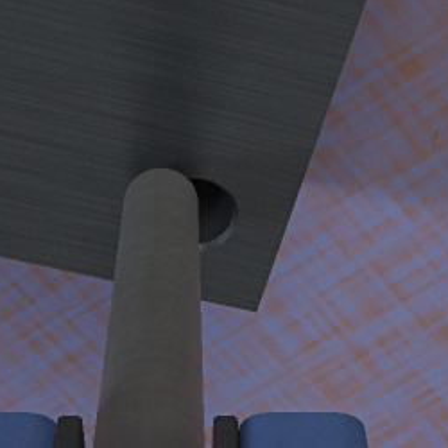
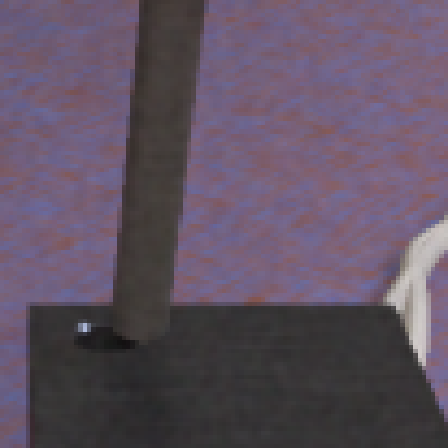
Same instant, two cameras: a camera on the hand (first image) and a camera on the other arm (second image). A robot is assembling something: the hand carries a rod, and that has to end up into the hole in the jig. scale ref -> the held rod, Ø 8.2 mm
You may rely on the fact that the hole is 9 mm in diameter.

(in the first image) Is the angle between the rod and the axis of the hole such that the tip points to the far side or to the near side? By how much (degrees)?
15° to the far side

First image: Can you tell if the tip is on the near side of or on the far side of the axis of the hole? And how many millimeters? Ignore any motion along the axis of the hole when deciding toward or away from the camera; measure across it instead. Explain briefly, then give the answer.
The first image: tip at [161, 201], hole at [193, 215]
The second image: tip at [138, 326], hole at [106, 336]
Let g be the gap along the axis, d the offset away from the first image's camera, and s the offset to the right in the first image
s ≈ -3.8 mm
In the first image it looks -1.3 mm out along the axis: 0.57 g + 0.82 d + 0.02 s = -1.3
In the second image it looks 1.5 mm out along the axis: 0.9 g + 0.41 d - 0.11 s = 1.5
Solving: g = 2.8 mm, d = -3.4 mm
Answer: 3.4 mm to the near side

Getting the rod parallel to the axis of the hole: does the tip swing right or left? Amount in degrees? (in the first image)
1° right

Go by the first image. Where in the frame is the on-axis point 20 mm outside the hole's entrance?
[188, 328]

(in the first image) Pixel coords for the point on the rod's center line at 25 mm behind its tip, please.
[156, 288]

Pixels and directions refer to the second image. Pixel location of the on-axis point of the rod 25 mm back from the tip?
[154, 184]

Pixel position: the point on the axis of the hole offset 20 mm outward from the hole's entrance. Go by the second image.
[109, 206]

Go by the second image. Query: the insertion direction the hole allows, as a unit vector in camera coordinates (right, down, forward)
[-0.06, 0.90, 0.43]

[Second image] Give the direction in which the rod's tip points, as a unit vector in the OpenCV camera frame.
[-0.13, 0.75, 0.65]

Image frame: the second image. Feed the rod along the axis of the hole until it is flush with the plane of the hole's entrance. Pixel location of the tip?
[138, 344]

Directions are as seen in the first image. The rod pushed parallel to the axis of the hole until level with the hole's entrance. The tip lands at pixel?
[162, 187]

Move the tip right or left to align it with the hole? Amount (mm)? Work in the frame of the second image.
4.6 mm left

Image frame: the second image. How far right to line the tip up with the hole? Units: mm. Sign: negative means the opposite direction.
-4.6
